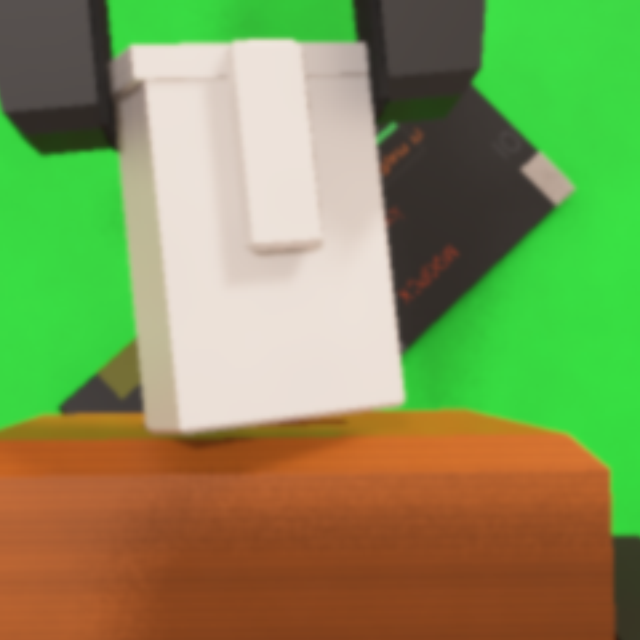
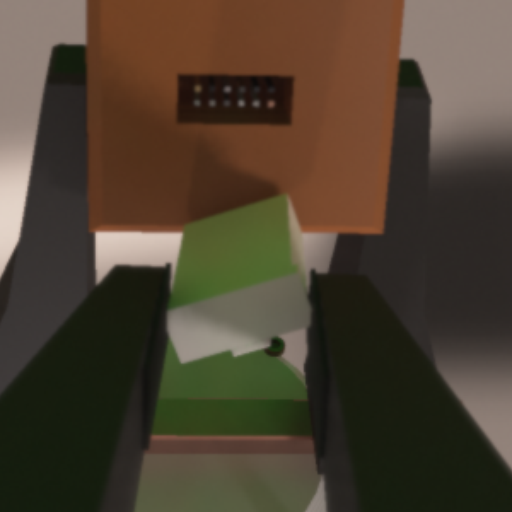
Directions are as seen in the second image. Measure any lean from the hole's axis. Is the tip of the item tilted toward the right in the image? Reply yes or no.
yes
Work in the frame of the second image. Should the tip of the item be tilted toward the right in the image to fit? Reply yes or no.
no
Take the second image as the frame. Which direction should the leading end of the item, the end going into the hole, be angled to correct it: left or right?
left
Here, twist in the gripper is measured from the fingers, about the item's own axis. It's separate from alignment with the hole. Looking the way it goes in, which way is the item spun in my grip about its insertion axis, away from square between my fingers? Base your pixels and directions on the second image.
Counterclockwise
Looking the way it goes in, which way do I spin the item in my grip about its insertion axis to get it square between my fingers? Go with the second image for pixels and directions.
Clockwise
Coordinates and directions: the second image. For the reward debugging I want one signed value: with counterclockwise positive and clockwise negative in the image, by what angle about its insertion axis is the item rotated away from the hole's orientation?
21°
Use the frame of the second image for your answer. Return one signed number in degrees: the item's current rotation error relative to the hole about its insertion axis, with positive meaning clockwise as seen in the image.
-21
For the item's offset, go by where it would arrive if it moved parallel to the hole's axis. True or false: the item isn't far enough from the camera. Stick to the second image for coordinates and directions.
False
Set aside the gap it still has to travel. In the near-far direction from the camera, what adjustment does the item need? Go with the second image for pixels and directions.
Move it nearer the camera.
